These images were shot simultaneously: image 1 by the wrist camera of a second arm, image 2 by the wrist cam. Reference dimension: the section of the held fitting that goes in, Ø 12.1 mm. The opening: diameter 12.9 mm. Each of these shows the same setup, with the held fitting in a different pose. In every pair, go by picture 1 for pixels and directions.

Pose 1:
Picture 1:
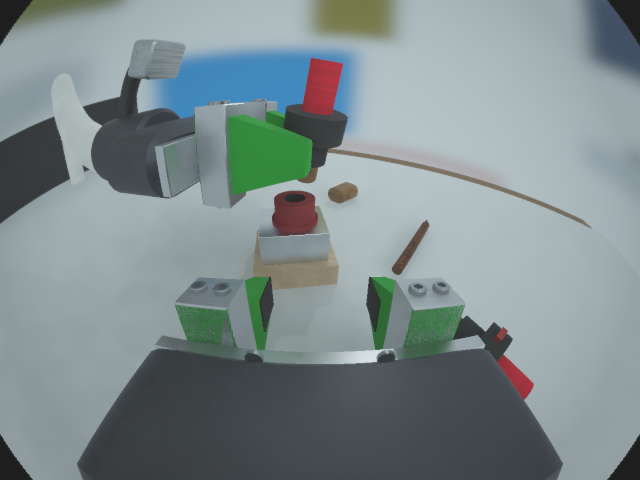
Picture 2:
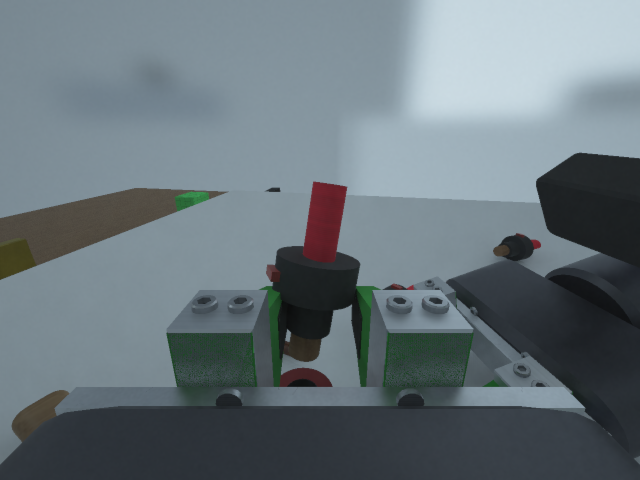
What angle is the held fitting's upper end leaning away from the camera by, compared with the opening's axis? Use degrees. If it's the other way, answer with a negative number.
-11
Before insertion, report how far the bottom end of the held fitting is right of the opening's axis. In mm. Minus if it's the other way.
6.3
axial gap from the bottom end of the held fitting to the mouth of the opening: 13.3 mm

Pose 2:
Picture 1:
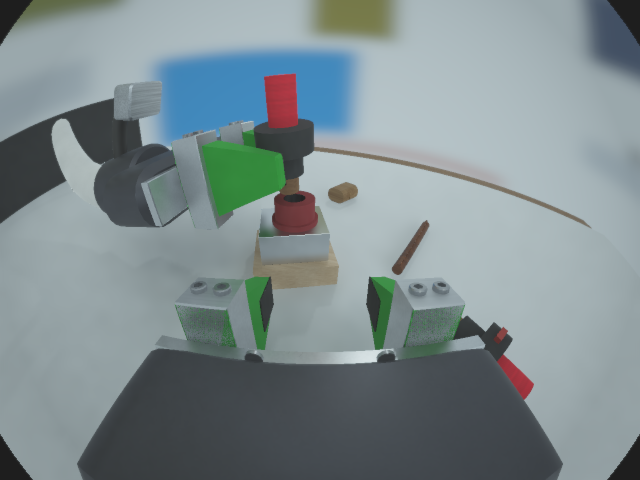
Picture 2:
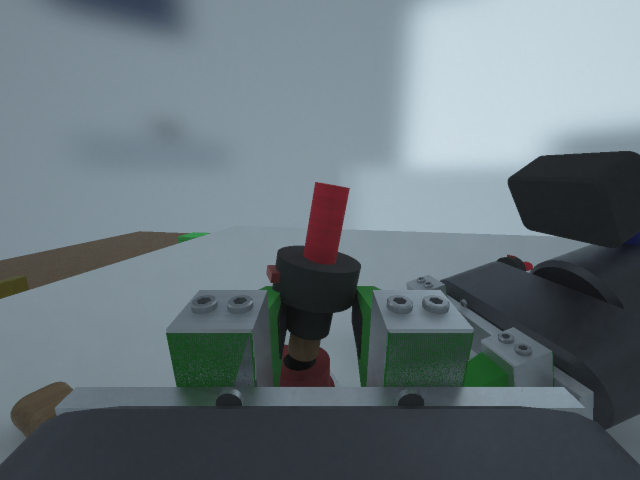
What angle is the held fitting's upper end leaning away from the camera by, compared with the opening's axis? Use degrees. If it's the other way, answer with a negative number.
-9
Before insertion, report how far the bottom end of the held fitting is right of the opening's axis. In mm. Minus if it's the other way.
-3.1
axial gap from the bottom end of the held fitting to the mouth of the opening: 5.5 mm
